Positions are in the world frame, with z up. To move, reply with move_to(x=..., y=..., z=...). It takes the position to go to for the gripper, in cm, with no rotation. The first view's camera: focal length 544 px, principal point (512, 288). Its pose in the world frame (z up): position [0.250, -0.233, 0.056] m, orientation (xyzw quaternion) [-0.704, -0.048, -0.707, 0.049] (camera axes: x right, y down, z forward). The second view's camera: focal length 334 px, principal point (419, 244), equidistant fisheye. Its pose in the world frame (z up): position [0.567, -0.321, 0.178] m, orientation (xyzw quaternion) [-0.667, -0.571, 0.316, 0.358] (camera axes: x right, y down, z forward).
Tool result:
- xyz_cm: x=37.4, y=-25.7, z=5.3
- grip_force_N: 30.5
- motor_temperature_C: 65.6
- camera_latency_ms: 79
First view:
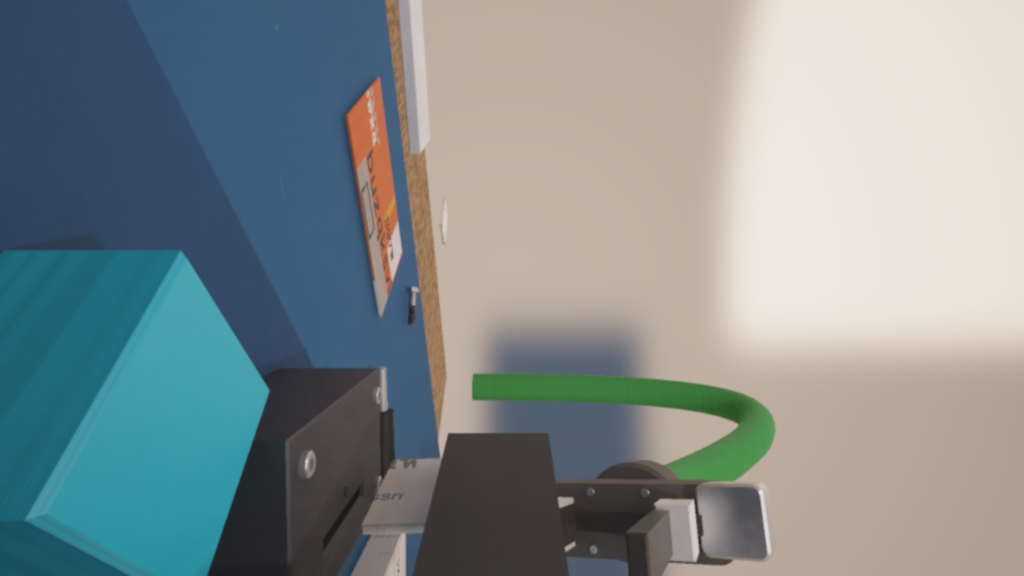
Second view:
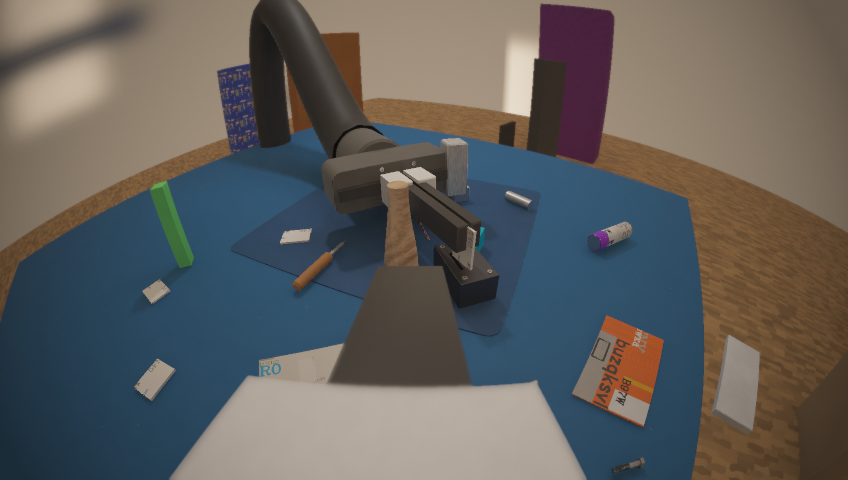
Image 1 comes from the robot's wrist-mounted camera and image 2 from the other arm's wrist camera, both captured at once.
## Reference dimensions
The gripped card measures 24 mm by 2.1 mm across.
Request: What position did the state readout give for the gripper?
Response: x=37.4, y=-25.7, z=5.3
